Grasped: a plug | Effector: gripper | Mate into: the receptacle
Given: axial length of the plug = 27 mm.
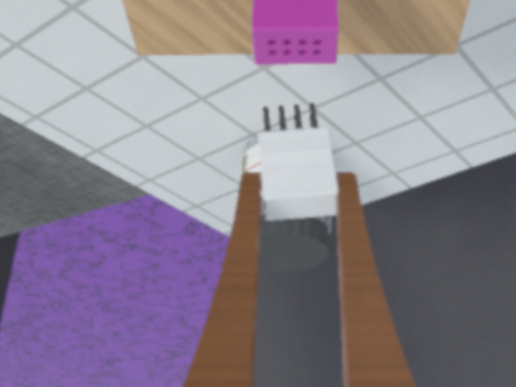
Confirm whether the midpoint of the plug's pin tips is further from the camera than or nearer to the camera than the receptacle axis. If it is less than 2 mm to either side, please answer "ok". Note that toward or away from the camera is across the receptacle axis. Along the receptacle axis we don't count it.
further
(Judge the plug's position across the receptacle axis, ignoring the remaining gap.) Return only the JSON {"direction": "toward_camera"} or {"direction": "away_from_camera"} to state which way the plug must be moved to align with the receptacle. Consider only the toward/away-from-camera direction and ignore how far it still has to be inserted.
{"direction": "toward_camera"}
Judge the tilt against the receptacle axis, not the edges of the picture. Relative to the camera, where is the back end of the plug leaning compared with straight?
Toward the camera
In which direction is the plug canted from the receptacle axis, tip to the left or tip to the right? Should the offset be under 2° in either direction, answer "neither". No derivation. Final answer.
left
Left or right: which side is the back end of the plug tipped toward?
Right
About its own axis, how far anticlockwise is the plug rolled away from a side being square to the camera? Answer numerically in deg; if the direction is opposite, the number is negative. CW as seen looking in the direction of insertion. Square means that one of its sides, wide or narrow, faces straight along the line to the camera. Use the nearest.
-4
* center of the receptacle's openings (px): [295, 48]
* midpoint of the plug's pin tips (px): [288, 111]
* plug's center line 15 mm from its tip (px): [295, 162]
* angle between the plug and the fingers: 7°
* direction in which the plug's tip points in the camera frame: [-0.10, -0.78, 0.61]
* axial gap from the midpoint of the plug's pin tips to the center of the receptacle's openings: 15.1 mm
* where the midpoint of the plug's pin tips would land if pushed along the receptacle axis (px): [289, 60]
